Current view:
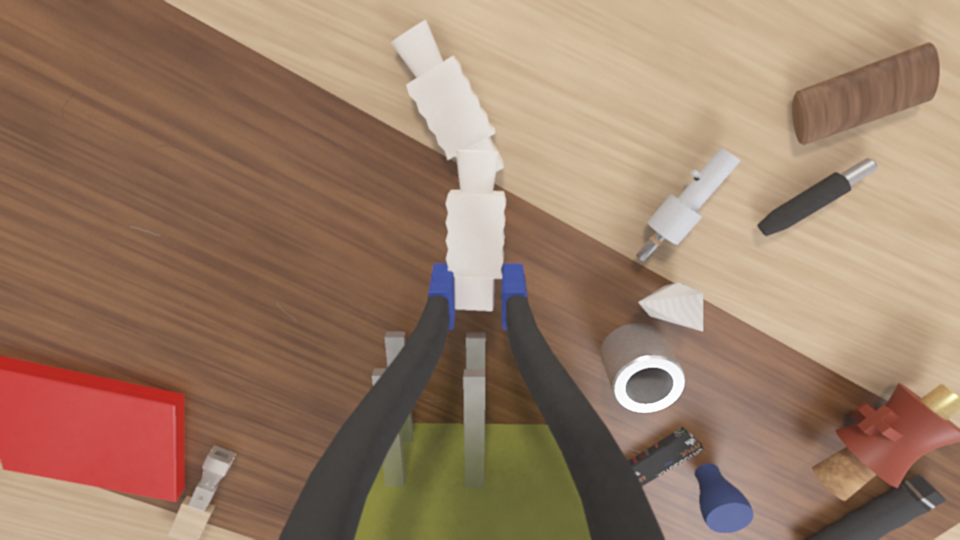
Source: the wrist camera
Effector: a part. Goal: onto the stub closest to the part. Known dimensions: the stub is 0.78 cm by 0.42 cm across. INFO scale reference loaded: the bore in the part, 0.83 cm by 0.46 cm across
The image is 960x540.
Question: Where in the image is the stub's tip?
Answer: (474, 373)
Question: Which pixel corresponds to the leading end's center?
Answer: (474, 304)
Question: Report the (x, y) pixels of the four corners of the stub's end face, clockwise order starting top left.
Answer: (464, 369), (485, 369), (485, 376), (463, 376)
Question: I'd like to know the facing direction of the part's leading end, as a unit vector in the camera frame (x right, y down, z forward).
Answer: [-0.02, 0.94, 0.33]
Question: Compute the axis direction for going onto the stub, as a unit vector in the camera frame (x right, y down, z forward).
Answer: [0.00, 0.90, 0.44]
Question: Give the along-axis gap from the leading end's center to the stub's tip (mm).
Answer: 26.7 mm
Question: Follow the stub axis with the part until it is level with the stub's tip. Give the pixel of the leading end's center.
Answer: (474, 366)
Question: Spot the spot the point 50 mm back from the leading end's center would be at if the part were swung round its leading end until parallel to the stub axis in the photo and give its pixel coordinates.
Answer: (474, 162)
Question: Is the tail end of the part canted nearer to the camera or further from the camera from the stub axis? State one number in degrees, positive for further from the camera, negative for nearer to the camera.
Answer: 7
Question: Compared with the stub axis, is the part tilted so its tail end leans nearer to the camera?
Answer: No
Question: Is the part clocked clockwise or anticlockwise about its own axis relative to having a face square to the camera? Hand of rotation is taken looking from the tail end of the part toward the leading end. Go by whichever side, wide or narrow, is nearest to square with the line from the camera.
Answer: Clockwise
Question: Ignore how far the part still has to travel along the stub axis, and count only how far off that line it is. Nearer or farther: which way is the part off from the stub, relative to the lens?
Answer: Farther
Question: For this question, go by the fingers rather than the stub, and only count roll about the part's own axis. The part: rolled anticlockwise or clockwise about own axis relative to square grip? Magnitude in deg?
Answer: Clockwise, 3°
